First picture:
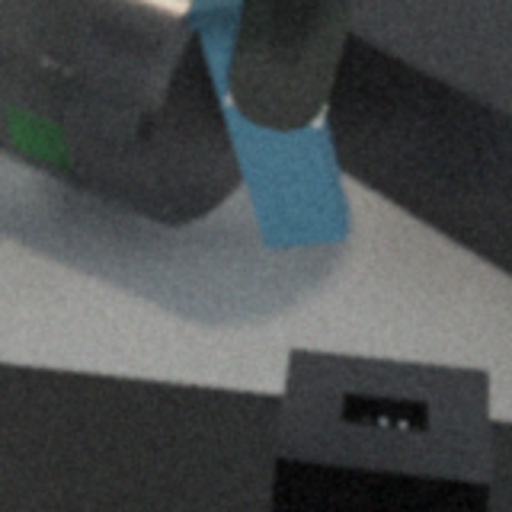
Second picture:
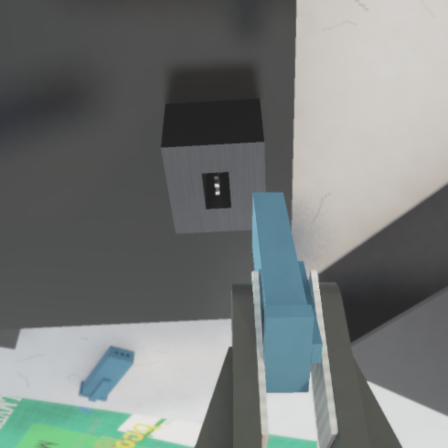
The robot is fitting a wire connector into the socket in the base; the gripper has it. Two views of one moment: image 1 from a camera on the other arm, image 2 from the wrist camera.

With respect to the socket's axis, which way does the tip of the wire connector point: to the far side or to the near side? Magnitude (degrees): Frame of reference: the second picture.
Far side, 17 degrees

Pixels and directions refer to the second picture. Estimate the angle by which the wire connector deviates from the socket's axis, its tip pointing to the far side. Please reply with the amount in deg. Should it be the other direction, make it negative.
17

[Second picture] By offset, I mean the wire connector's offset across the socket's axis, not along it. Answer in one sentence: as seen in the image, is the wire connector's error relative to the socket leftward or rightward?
Its error is rightward.

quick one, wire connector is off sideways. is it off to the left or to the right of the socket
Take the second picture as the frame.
to the right

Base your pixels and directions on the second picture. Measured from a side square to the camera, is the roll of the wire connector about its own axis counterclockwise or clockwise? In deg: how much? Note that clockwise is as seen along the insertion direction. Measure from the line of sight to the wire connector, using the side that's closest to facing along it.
Clockwise, 9 degrees

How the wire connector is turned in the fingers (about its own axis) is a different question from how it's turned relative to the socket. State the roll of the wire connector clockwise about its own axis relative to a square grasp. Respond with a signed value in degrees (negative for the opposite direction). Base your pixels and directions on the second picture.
0

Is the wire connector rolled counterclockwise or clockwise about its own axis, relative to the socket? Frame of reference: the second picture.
Clockwise

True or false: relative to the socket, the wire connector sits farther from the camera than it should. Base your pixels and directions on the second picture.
False

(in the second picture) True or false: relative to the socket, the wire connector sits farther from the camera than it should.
False
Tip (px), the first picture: [309, 235]
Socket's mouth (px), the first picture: [385, 411]
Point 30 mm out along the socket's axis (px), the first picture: [412, 183]
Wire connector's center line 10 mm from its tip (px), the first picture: [287, 158]
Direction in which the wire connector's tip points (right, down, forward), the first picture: [0.28, 0.85, 0.46]
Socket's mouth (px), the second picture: [216, 191]
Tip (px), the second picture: [267, 217]
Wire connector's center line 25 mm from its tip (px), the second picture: [283, 326]
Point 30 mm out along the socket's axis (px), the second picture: [218, 333]
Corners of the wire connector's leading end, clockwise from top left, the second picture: [252, 191], [282, 191], [280, 242], [252, 242]
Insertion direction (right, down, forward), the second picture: [-0.01, -0.67, 0.74]
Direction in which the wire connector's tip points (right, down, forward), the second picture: [0.00, -0.42, 0.91]
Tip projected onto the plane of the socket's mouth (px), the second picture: [260, 147]
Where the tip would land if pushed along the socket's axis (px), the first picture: [299, 352]

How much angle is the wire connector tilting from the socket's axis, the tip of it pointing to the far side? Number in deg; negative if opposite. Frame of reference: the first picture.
-1
